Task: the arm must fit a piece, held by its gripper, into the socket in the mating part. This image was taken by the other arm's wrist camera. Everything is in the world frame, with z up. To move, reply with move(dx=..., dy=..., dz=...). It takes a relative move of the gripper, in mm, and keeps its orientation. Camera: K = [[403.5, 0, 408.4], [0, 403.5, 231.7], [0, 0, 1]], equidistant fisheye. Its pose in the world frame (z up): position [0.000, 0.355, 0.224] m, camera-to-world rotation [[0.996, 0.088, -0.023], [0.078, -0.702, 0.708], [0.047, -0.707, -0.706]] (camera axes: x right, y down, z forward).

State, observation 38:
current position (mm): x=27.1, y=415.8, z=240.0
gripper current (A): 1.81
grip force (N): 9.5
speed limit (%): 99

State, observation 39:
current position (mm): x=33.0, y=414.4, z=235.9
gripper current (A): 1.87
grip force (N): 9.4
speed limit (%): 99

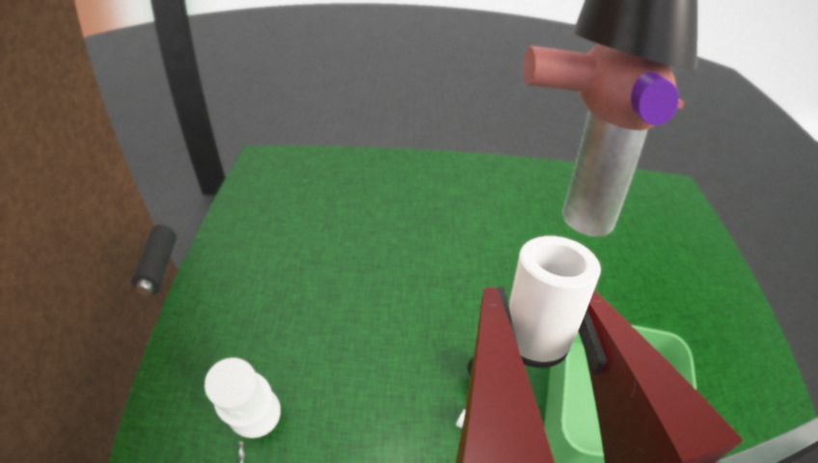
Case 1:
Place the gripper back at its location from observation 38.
move(dx=-5.9, dy=1.4, dz=4.1)

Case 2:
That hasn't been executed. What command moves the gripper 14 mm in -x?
move(dx=-14.0, dy=0.0, dz=0.0)

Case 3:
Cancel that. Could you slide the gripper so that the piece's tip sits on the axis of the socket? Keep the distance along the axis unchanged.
move(dx=-3.9, dy=-1.3, dz=0.1)
